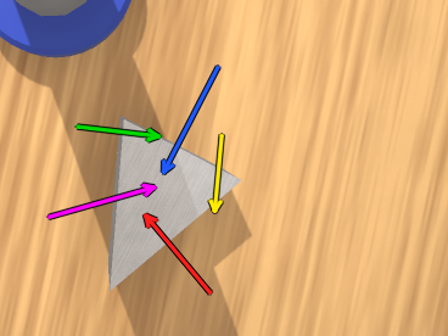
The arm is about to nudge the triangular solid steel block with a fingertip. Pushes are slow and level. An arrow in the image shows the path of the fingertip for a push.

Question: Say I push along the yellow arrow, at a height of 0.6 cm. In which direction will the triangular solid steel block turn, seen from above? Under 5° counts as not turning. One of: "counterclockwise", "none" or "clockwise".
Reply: clockwise
